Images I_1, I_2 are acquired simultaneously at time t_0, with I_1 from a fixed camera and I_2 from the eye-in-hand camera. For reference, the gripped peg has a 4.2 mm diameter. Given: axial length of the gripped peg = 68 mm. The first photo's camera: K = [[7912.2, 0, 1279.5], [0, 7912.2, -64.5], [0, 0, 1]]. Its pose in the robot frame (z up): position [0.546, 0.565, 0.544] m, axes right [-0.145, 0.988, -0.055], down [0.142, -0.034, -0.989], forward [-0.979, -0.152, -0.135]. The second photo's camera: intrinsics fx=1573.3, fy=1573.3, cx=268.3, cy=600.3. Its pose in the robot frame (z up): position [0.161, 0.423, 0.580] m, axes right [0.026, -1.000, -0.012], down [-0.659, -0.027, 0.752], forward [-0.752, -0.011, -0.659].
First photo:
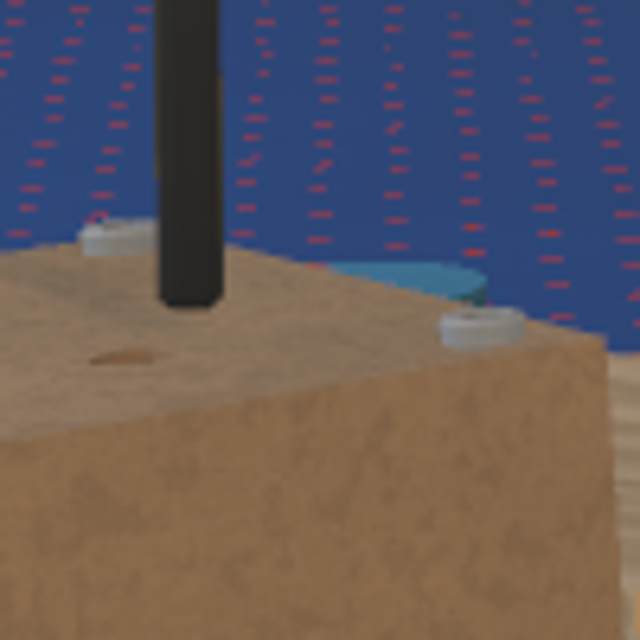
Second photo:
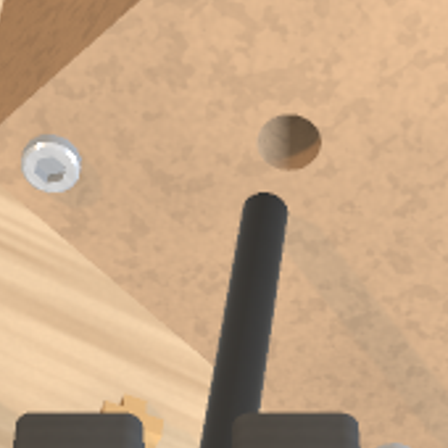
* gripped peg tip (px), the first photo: (189, 306)
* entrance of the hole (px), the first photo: (137, 356)
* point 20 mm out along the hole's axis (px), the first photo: (113, 36)
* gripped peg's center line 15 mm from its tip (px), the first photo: (188, 70)
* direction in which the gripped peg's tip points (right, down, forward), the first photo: [-0.02, 0.98, 0.17]
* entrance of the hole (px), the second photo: (289, 142)
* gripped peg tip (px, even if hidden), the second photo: (265, 208)
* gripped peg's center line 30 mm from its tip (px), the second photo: (231, 423)
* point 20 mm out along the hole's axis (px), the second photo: (288, 281)
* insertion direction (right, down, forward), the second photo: [0.01, -0.75, 0.66]
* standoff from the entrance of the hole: 2.0 mm
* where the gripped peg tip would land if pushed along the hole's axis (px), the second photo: (266, 195)
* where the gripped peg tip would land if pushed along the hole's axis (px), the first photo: (192, 338)
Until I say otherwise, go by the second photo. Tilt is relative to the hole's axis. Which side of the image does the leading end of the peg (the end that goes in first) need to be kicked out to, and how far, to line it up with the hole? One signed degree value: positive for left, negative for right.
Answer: 4°
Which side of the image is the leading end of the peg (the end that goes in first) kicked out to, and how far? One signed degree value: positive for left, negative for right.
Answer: -4°
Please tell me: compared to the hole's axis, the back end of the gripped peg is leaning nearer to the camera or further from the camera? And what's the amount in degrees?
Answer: nearer, 2°
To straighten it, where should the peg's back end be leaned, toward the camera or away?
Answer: It should be leaned away from the camera.
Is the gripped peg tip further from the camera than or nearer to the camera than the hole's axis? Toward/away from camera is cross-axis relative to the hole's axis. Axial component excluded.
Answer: further
